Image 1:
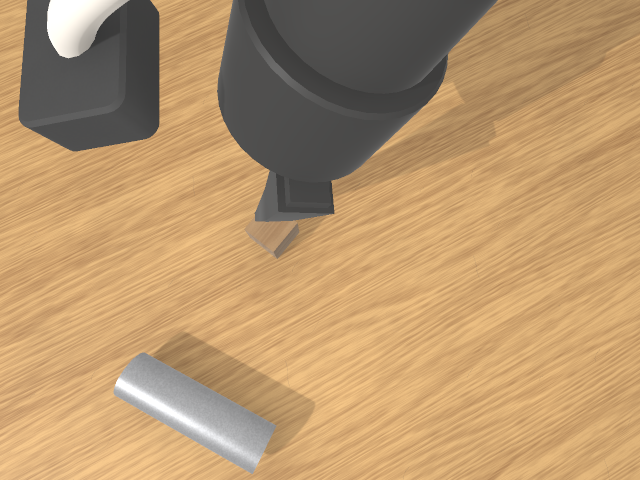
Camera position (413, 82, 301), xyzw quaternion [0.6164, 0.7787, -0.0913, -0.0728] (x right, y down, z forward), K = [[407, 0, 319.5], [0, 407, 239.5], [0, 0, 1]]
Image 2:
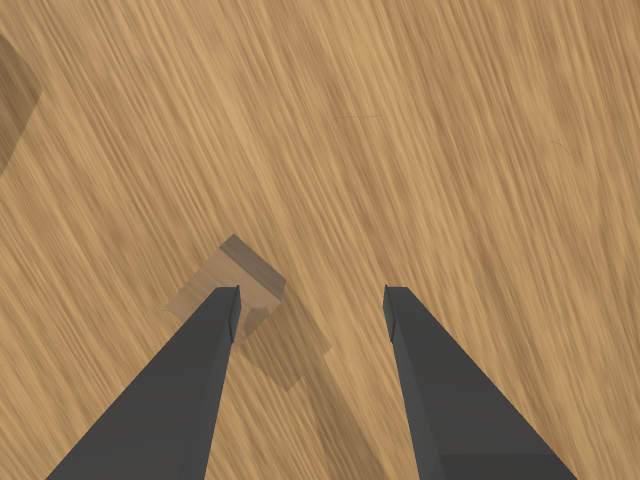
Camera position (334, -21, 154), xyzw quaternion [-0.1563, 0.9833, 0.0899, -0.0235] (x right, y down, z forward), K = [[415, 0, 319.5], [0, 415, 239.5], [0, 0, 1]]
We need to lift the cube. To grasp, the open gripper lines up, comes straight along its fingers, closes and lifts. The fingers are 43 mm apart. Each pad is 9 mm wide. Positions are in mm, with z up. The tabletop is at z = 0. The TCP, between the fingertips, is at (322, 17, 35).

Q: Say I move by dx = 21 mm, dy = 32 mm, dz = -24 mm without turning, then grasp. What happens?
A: It slips out as the fingers close.

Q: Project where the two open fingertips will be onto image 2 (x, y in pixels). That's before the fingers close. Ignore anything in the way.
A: (172, 337) and (289, 337)

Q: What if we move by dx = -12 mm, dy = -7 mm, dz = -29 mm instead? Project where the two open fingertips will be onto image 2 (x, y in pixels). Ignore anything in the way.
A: (290, 263) and (406, 263)

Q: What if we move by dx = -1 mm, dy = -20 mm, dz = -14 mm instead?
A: (269, 227) and (401, 227)
